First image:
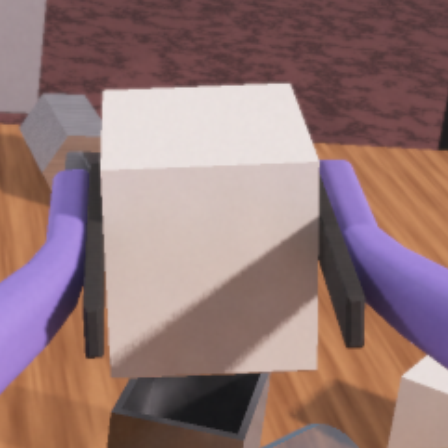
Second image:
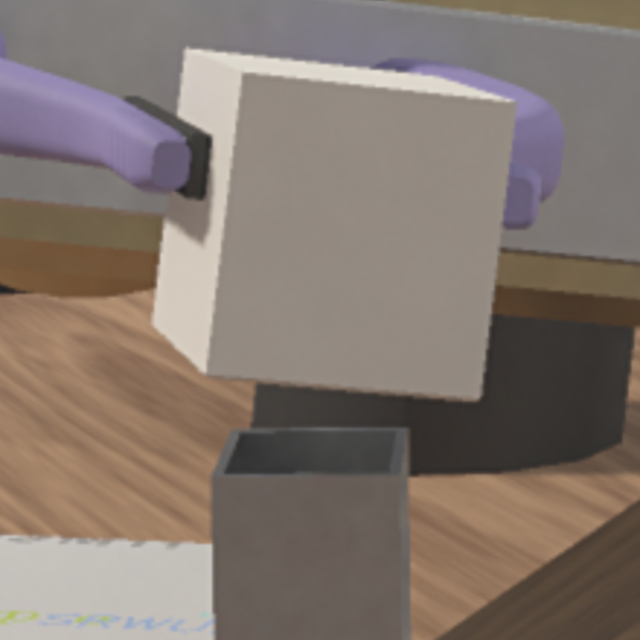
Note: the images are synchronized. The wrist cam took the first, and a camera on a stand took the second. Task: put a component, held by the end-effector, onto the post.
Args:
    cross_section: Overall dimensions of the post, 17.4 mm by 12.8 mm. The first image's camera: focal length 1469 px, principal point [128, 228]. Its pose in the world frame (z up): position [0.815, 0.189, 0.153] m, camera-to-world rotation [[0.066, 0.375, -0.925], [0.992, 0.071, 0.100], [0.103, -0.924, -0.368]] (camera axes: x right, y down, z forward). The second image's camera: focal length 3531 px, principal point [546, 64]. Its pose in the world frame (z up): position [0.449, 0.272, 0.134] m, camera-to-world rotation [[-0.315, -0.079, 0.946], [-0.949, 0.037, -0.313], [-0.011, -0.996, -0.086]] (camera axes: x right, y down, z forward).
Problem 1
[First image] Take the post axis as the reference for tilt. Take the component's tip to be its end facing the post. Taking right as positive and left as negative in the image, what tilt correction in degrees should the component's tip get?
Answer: -8°
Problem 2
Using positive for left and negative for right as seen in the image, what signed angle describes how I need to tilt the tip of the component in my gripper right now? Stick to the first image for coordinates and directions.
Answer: 8°
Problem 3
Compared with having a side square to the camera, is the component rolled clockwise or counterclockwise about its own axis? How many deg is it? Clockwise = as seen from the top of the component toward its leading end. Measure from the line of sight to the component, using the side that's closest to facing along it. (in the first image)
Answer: 3 deg counterclockwise
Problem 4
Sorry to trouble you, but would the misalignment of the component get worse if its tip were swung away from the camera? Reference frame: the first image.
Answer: Yes
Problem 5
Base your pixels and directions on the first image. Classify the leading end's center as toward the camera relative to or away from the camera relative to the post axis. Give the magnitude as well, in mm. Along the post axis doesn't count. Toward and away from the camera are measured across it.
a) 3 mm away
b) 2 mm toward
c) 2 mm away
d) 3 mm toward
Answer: c
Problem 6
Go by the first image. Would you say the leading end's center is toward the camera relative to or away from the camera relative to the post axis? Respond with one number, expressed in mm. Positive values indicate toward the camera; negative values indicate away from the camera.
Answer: -2
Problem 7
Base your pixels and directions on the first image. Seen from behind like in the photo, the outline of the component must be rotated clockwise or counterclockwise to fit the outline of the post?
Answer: clockwise
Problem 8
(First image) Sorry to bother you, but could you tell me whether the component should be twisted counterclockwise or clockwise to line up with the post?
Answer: Clockwise
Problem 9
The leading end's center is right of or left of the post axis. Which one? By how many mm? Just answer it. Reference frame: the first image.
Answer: 0 mm
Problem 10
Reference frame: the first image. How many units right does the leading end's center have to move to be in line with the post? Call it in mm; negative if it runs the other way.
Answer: 0
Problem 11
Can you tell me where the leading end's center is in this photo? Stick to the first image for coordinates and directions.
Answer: [206, 320]
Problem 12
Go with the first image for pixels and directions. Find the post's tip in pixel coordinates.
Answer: [195, 386]
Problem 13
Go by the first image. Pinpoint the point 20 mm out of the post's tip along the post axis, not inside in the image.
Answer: [221, 197]
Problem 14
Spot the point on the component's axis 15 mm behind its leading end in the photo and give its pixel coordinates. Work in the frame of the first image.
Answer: [203, 177]
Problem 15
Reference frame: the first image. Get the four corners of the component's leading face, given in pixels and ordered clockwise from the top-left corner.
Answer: [111, 275], [289, 268], [317, 372], [110, 380]
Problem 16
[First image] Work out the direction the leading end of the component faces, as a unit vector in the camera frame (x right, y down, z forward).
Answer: [0.04, 0.92, 0.38]
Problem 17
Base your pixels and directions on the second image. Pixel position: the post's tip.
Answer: [312, 451]
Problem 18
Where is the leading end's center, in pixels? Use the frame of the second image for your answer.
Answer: [309, 364]
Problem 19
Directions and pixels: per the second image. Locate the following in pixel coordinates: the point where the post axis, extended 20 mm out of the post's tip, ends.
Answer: [308, 168]
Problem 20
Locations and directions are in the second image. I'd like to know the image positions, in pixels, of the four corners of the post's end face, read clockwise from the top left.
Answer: [231, 429], [408, 426], [399, 475], [210, 477]
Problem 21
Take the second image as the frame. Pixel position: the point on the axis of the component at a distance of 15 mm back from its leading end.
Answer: [336, 150]
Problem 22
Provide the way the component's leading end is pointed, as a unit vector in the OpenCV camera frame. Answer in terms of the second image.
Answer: [-0.12, 0.99, 0.04]
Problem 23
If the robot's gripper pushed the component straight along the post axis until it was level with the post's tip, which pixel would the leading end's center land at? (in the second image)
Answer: [311, 456]
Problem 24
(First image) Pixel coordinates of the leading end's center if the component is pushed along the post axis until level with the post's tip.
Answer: [198, 378]
